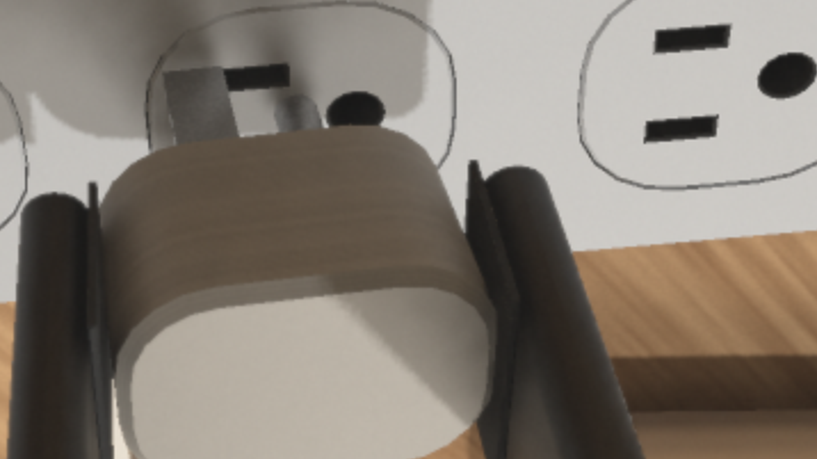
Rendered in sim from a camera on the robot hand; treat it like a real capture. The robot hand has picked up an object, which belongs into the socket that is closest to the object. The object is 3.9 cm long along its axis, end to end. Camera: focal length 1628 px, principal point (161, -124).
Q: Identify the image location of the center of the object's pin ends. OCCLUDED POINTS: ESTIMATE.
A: (241, 115)
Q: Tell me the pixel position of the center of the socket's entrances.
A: (301, 119)
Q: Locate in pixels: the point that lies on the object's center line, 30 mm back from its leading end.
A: (292, 312)
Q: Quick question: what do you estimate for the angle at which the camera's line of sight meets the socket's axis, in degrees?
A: 41°
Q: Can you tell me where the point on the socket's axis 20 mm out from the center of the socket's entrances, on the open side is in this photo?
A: (325, 253)
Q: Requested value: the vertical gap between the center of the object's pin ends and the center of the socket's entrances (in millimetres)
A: 0.7 mm
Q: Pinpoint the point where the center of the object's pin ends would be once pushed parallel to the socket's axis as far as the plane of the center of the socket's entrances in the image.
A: (240, 111)
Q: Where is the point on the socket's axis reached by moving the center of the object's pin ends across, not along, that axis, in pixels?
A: (302, 123)
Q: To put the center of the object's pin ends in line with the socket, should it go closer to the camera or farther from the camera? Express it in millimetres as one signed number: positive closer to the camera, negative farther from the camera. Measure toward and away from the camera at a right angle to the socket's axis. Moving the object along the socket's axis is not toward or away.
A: -2.4
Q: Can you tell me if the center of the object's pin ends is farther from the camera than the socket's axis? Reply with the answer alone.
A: No
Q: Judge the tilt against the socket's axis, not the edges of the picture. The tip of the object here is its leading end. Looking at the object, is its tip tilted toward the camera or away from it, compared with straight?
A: away
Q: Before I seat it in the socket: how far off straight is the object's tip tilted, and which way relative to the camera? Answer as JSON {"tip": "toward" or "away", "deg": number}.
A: {"tip": "away", "deg": 3}
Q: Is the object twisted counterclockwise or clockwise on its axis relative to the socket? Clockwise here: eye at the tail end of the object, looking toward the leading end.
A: Clockwise
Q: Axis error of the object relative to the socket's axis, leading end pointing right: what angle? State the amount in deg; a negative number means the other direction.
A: -4
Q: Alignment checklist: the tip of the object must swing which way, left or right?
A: right
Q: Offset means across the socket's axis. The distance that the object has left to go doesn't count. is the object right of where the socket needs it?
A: no
